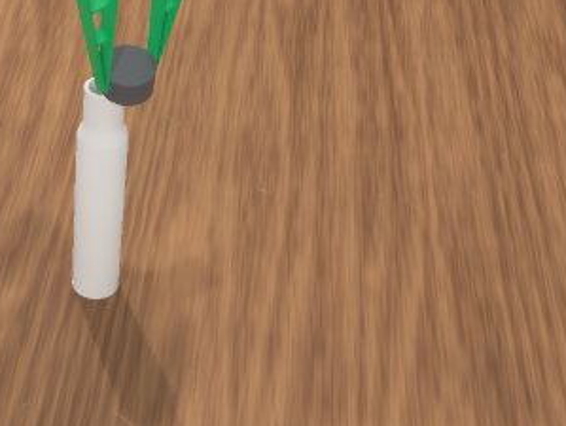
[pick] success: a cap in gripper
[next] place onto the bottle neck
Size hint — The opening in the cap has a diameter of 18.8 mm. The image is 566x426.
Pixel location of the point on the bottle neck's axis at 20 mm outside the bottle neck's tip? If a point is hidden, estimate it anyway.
(107, 43)
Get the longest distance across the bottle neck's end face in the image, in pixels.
41 px
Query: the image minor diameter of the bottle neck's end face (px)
23 px
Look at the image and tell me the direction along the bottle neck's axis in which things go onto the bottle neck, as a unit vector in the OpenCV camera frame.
[-0.02, 0.68, 0.73]
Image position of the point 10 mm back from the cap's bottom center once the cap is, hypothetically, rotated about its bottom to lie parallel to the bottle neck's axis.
(128, 63)
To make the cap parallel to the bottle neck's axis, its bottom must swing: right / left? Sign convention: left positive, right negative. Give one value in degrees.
-1
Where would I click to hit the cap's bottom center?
(126, 85)
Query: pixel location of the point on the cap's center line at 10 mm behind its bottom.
(128, 67)
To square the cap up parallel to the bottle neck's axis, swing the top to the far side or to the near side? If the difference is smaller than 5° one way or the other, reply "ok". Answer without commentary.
Far side
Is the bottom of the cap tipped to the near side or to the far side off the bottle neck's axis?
Far side
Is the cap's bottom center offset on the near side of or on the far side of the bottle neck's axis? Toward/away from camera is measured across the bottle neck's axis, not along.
Near side
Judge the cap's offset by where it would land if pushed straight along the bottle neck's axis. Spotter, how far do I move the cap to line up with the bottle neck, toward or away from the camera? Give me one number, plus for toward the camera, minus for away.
-14 mm
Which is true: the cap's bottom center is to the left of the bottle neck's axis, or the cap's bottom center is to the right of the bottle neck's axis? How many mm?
Right, 9 mm
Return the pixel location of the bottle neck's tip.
(104, 86)
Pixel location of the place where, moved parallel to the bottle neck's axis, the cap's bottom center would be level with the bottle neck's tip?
(125, 107)
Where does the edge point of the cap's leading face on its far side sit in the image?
(127, 65)
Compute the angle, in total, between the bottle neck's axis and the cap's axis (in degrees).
14°
